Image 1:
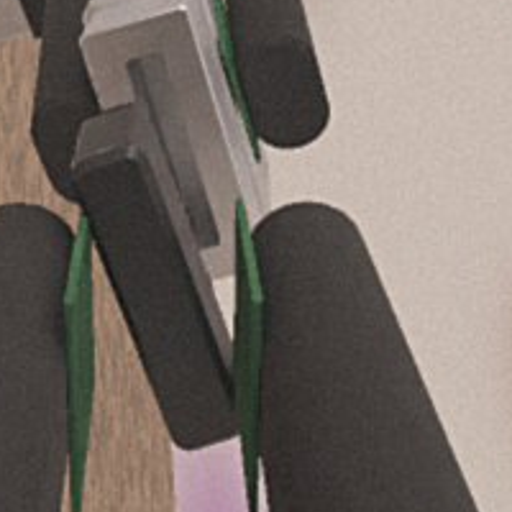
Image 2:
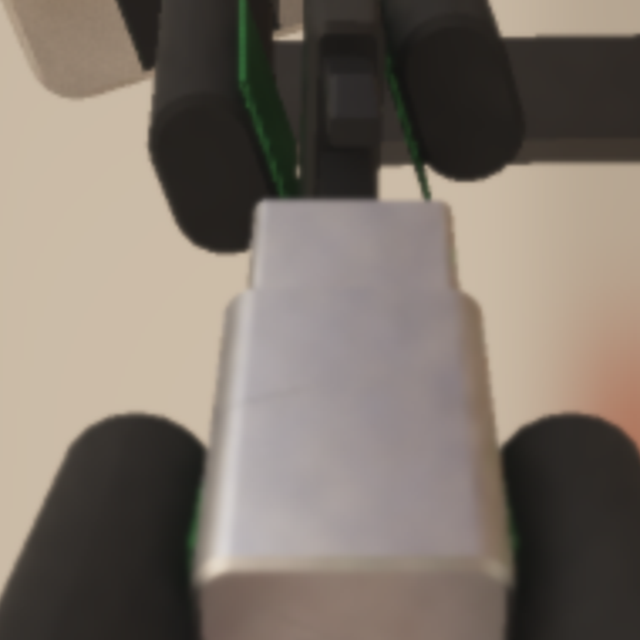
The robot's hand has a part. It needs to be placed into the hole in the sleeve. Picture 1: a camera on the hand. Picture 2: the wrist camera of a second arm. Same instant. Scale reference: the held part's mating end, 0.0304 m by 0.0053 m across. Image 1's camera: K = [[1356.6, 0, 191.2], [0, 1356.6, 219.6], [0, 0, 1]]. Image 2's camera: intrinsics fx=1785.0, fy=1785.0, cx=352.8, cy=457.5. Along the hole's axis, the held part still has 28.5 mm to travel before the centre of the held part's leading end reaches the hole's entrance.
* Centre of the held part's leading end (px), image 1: (160, 201)
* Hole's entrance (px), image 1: (174, 155)
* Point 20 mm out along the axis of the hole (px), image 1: (167, 196)
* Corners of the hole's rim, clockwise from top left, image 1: (123, 61), (161, 50), (222, 244), (186, 254)
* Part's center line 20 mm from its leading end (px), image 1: (160, 256)
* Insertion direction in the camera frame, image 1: [0.04, -0.32, 0.95]
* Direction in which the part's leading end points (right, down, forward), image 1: [-0.02, -0.32, 0.95]
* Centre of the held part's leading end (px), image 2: (351, 242)
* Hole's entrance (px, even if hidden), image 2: (353, 408)
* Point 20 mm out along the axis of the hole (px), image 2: (353, 300)
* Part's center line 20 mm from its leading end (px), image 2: (341, 163)
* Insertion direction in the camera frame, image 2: [0.00, 0.56, -0.83]
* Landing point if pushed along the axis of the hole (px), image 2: (350, 389)
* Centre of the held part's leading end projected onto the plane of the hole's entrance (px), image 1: (171, 141)

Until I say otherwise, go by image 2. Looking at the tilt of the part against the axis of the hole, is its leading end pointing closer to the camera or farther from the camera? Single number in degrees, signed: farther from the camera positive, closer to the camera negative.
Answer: -1

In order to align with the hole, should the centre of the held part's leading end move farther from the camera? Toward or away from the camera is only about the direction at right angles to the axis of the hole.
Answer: Yes

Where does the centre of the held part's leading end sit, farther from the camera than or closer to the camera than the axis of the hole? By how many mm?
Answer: 2.0 mm closer

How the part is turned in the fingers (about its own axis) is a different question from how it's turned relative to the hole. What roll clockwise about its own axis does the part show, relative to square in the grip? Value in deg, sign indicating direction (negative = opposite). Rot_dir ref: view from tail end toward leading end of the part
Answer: -19

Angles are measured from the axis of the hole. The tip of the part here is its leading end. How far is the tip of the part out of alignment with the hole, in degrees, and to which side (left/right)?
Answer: 3 degrees, right

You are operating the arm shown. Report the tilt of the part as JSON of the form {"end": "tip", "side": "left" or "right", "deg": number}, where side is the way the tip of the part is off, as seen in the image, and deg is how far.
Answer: {"end": "tip", "side": "right", "deg": 3}

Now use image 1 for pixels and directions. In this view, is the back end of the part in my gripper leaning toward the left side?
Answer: No

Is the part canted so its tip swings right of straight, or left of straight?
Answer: Left
